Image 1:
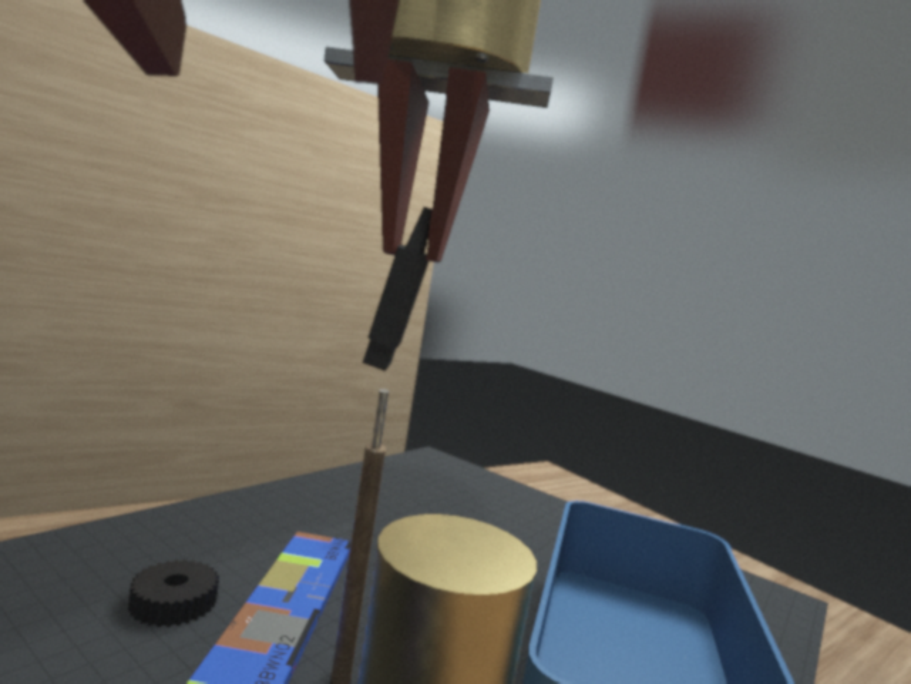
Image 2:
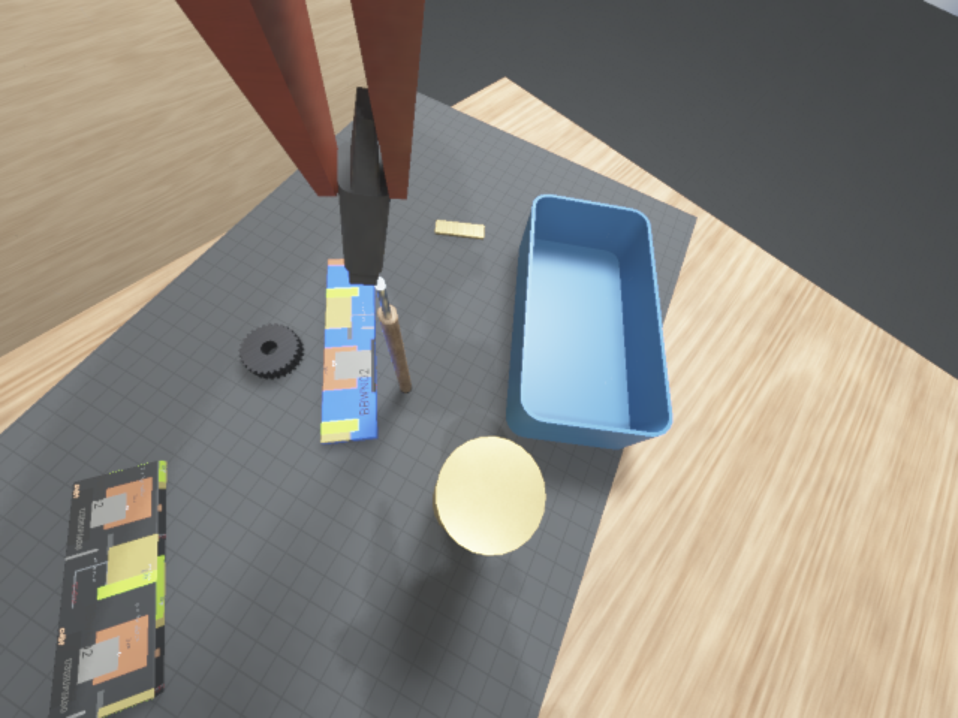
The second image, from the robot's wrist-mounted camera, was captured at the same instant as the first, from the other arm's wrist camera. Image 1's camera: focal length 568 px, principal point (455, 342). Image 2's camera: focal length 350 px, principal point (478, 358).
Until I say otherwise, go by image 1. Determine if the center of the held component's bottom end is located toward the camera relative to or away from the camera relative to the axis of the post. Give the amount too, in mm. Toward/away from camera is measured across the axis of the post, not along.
Toward, 0.8 mm

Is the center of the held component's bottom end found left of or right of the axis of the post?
Left

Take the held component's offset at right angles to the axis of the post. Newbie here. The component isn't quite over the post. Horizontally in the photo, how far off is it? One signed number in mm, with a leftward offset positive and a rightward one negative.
+4.6 mm

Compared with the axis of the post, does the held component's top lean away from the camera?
No

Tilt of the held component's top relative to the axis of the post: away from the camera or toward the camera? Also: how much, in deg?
Toward, 8°

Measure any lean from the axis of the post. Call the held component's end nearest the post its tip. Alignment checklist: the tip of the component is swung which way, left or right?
left

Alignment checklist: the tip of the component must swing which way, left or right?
right

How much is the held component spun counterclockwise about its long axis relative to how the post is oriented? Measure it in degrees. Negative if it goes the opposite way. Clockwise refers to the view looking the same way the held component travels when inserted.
-12
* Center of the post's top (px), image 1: (384, 390)
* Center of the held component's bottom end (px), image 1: (376, 363)
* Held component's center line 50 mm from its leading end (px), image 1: (415, 248)
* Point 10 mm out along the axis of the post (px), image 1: (387, 367)
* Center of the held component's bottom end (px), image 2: (363, 270)
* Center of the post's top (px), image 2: (379, 283)
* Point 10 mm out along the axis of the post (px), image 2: (375, 268)
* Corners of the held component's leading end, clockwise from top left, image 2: (348, 254), (377, 256), (377, 286), (348, 284)
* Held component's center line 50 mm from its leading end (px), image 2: (365, 166)
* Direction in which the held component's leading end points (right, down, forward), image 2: [-0.31, 0.29, 0.91]
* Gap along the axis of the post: 11.1 mm
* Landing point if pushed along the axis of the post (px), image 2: (368, 287)
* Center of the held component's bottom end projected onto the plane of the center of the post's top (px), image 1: (372, 389)

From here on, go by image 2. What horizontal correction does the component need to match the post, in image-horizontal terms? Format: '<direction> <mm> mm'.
right 4.7 mm

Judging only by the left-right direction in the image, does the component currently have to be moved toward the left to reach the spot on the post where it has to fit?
No
